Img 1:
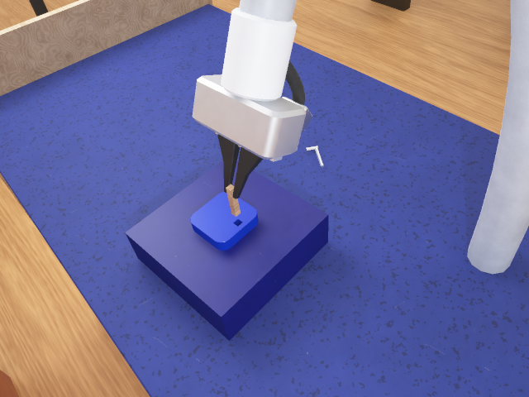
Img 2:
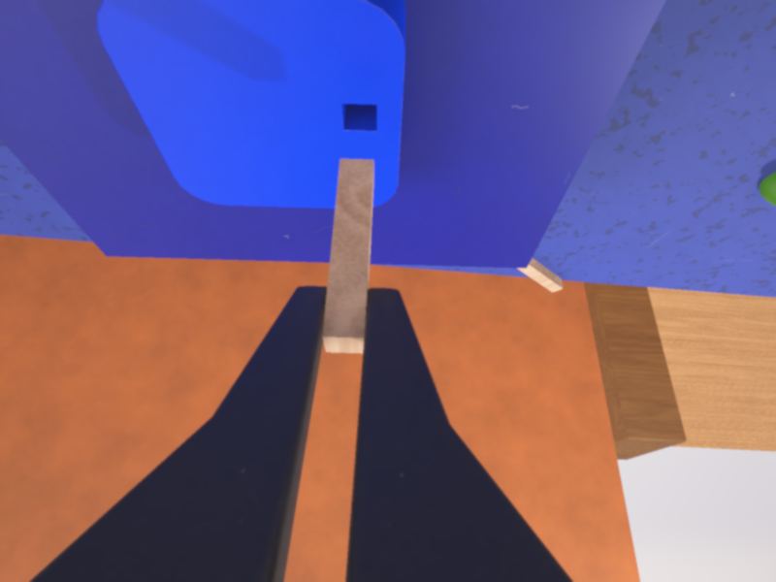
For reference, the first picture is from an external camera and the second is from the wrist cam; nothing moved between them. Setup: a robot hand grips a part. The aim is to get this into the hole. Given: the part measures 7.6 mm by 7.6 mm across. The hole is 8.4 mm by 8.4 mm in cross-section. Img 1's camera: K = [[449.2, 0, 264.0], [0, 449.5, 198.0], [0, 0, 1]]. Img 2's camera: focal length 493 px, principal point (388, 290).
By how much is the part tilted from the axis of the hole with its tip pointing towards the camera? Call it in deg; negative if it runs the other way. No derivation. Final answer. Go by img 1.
0.4
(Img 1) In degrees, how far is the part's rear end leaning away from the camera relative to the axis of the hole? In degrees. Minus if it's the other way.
0.4
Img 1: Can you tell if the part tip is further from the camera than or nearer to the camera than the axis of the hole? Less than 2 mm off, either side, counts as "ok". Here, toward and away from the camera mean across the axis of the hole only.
ok
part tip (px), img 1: (236, 213)
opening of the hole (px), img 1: (237, 222)
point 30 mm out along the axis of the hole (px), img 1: (234, 205)
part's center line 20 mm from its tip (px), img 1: (233, 201)
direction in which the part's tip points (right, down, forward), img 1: [0.10, 0.69, 0.72]
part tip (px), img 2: (357, 170)
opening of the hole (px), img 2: (359, 118)
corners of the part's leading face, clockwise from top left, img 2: (339, 158), (373, 159), (374, 182), (342, 181)
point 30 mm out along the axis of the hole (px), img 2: (353, 216)
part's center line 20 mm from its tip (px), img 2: (352, 242)
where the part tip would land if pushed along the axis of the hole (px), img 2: (360, 118)
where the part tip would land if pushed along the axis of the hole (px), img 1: (238, 222)
